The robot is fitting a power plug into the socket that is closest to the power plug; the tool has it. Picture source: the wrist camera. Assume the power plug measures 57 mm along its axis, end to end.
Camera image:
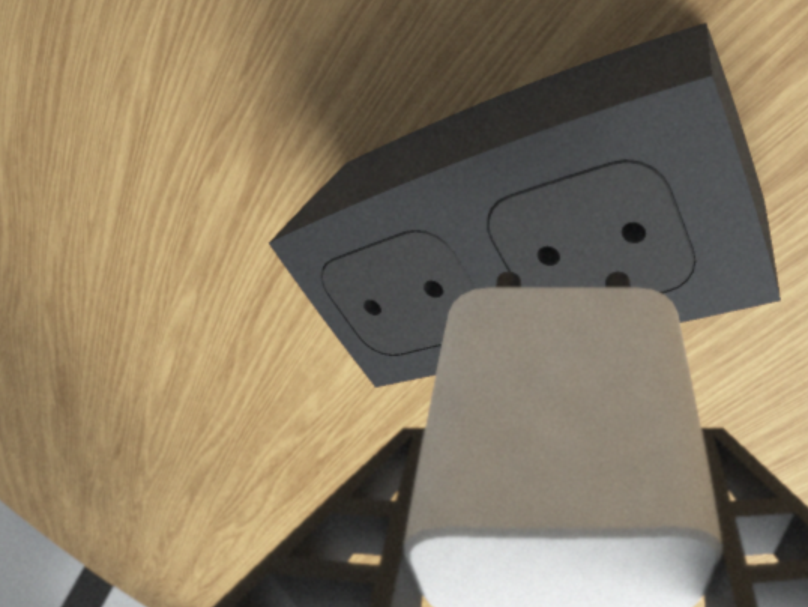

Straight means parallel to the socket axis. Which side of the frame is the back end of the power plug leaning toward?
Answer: Right
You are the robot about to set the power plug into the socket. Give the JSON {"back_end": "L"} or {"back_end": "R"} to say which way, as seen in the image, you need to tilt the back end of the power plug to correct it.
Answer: {"back_end": "L"}
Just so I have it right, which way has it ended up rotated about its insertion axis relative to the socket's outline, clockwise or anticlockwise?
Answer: Clockwise
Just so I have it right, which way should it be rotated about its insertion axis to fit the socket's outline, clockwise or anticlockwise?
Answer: Anticlockwise
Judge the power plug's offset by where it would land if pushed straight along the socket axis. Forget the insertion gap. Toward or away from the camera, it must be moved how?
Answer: Away from the camera
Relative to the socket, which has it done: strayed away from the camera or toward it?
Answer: toward
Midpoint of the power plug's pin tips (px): x=563, y=279
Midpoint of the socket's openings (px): x=590, y=244
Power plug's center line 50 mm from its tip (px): x=563, y=531
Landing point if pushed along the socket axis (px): x=580, y=223
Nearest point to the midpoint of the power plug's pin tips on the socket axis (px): x=574, y=302
